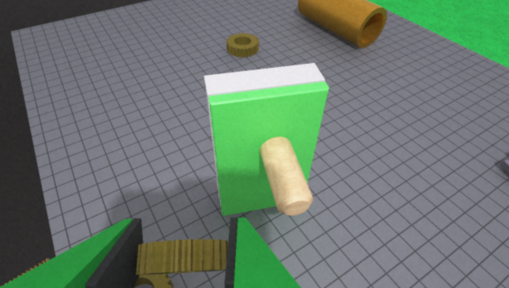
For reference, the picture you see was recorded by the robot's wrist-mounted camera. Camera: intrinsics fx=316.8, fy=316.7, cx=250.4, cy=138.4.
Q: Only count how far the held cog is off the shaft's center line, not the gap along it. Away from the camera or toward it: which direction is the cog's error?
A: Toward the camera.
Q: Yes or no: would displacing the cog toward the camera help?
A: No
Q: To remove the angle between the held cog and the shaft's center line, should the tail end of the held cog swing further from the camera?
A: no
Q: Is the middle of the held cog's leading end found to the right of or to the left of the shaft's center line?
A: left
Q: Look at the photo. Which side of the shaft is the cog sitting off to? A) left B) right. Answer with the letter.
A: A
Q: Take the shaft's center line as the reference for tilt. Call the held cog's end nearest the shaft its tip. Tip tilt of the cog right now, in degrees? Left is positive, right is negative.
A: -10°
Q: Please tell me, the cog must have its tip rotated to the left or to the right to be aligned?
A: To the left.
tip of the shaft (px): (296,208)
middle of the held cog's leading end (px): (185,244)
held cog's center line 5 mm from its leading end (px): (185,261)
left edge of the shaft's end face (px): (284,211)
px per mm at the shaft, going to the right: 2.8
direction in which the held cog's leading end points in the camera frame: [-0.05, -0.92, 0.39]
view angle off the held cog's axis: 85 deg
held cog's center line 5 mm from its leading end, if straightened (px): (186,259)
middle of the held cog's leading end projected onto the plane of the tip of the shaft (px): (184,225)
